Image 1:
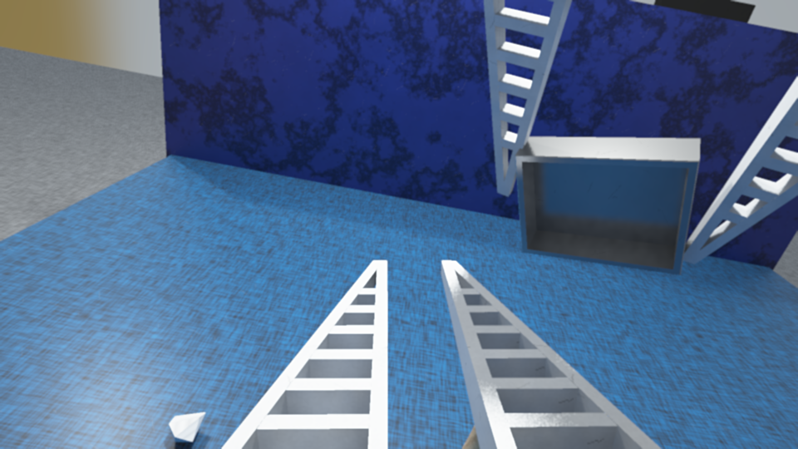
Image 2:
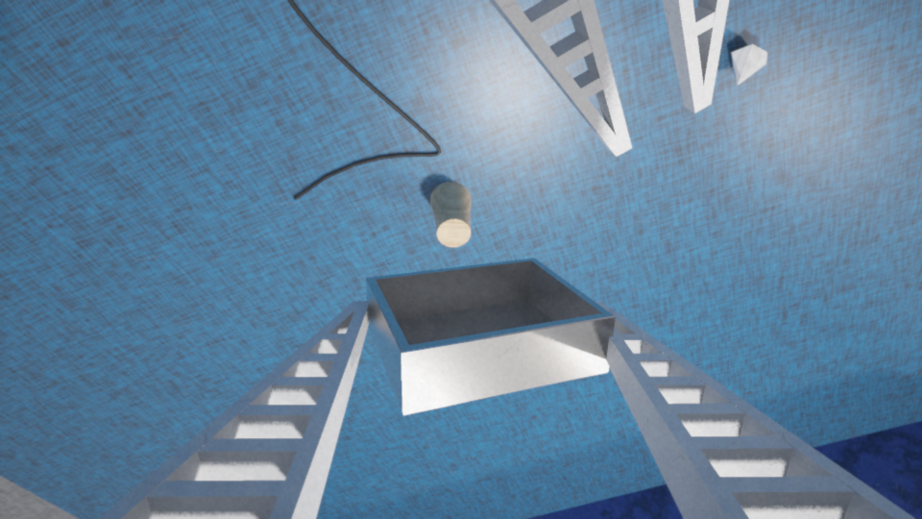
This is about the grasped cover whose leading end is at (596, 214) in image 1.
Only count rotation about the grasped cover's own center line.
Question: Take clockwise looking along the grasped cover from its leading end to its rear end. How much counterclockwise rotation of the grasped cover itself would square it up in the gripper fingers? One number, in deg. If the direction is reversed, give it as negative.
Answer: -18

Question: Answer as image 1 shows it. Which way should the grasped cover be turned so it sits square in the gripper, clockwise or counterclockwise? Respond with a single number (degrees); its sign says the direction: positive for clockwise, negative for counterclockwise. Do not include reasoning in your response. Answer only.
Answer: 18

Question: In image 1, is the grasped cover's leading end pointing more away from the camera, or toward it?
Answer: toward
